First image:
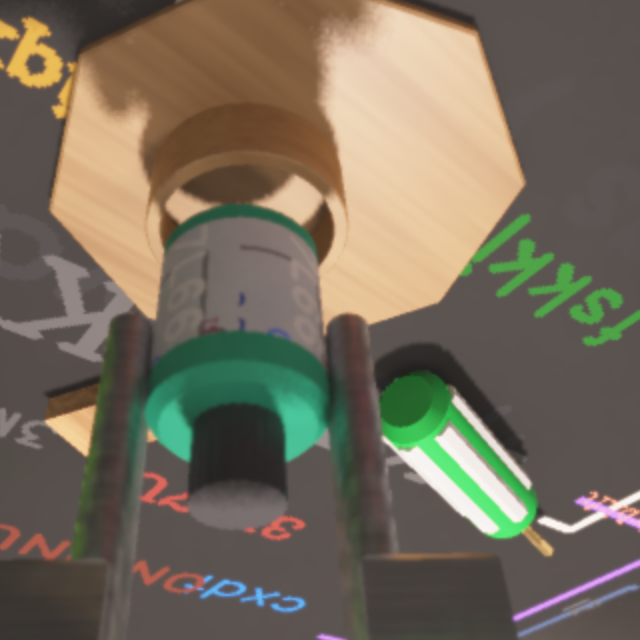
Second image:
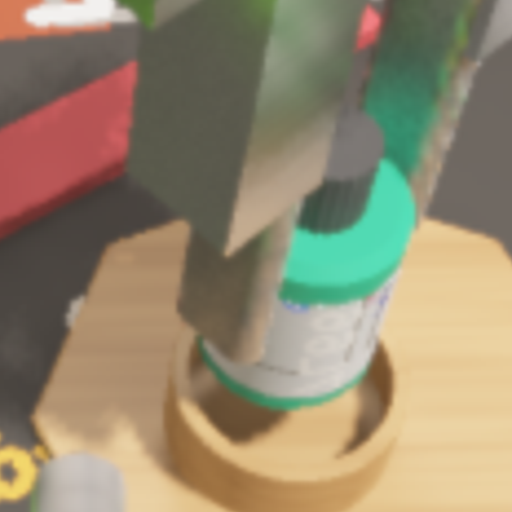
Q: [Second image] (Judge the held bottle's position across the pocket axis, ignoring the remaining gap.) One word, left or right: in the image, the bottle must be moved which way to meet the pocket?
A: right
